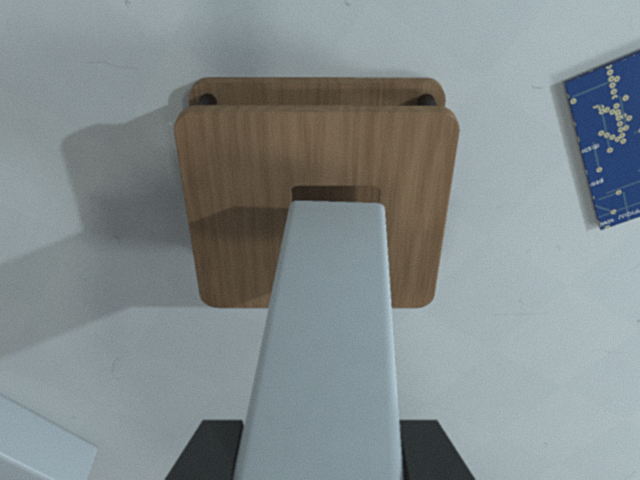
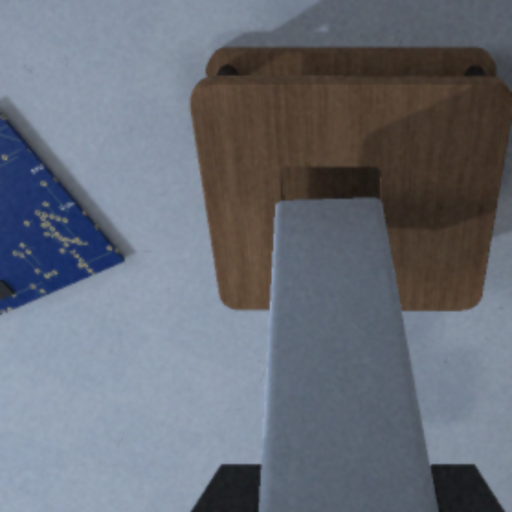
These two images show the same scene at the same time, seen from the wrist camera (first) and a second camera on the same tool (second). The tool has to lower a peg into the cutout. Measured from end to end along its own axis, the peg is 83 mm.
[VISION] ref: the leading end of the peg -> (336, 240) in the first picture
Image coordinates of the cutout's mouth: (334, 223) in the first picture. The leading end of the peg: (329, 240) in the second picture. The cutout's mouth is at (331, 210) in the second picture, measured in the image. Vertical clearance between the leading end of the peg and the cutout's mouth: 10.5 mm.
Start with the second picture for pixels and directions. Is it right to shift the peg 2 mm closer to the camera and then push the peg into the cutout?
Not yet. Tilt the peg's back end 3.5° left and 2.2° closer to the camera, pivoting on its leading end. Then make that move, and slide it straight in.
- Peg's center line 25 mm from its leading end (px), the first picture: (332, 300)
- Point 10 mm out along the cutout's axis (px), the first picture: (335, 244)
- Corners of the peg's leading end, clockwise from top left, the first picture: (293, 201), (381, 204), (376, 275), (295, 273)
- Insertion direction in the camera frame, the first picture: [0.00, -0.58, 0.81]
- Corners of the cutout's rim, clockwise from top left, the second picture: (278, 166), (381, 166), (378, 250), (284, 250)
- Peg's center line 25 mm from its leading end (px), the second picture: (334, 313)
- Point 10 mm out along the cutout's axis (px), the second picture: (330, 233)
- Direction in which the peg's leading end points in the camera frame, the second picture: [-0.06, -0.63, 0.77]
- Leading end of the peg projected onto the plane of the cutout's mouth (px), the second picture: (330, 216)
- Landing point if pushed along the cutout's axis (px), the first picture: (335, 218)
